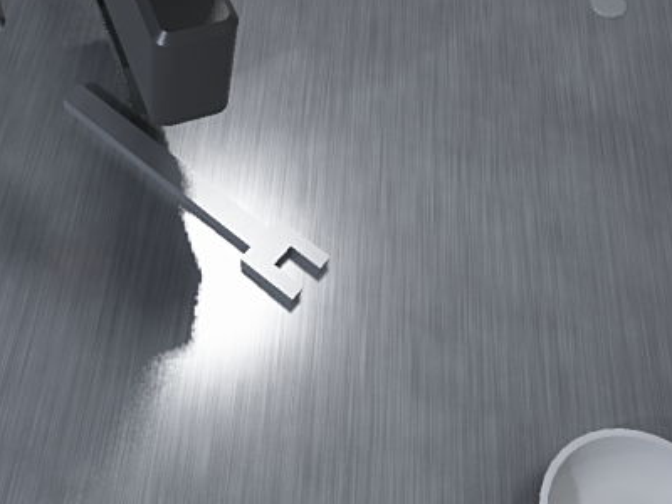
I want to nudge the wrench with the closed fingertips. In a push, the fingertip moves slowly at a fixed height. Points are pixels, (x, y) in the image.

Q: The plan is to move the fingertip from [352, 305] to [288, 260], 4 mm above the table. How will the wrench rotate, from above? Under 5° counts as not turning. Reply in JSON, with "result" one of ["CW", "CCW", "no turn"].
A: {"result": "no turn"}
